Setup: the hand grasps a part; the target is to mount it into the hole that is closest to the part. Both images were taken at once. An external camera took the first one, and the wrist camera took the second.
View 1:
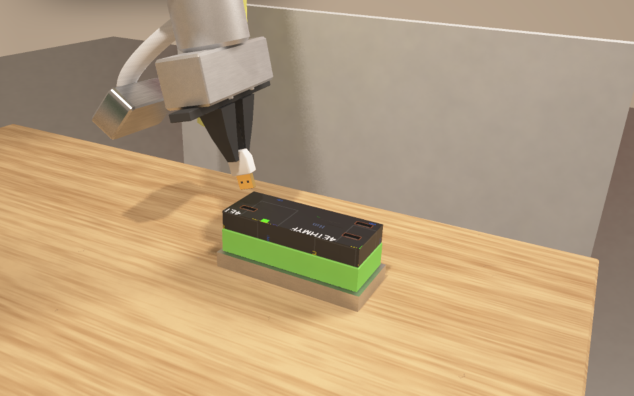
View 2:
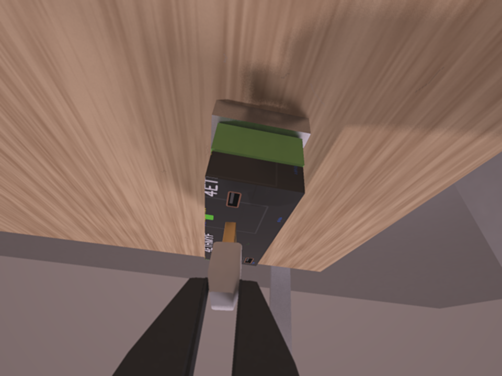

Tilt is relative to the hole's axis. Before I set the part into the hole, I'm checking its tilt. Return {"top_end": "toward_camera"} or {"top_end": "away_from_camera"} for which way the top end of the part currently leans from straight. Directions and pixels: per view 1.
{"top_end": "away_from_camera"}

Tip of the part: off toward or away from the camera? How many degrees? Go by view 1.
Toward, 10°

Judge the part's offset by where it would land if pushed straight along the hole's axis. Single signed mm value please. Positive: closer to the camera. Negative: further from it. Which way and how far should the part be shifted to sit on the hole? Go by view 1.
1

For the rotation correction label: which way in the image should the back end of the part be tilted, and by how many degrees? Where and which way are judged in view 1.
Right, 14°

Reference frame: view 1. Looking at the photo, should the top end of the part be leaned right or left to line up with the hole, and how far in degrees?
Right, 14°

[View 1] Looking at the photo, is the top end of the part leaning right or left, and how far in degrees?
Left, 14°
